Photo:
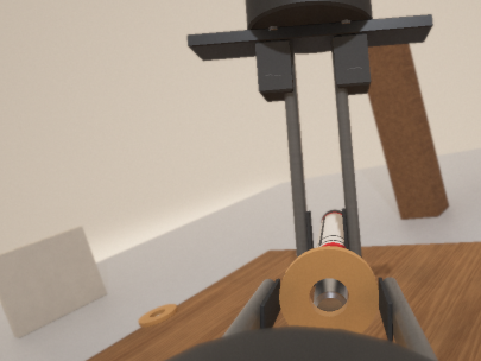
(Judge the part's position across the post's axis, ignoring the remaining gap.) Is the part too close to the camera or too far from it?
Too close
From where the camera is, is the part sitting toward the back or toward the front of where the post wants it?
front
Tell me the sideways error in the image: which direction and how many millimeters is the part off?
Left, 0.8 mm
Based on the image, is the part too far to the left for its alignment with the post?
Yes
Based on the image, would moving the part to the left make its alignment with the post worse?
Yes
